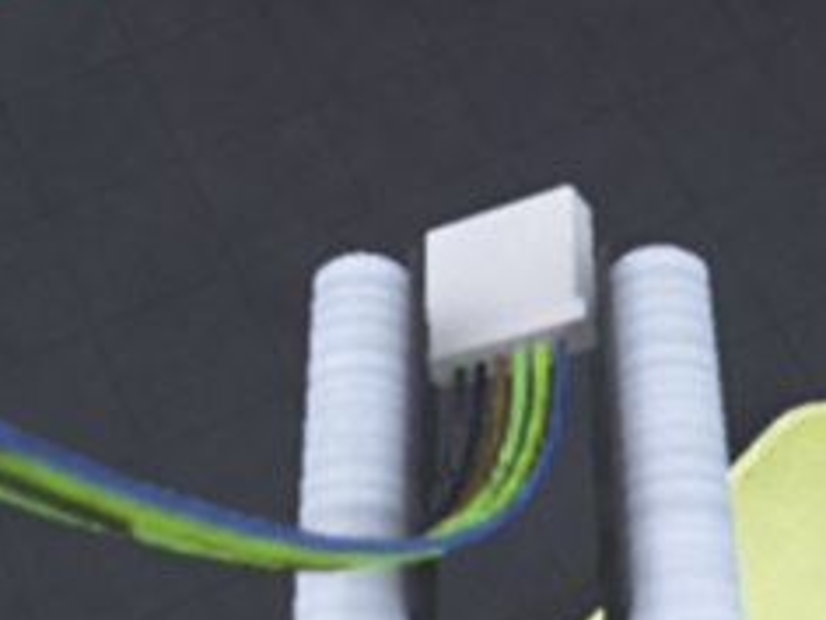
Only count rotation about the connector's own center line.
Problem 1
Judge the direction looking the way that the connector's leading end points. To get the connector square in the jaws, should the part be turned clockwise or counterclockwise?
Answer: Clockwise
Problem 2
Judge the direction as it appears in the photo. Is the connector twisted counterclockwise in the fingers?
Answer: Yes
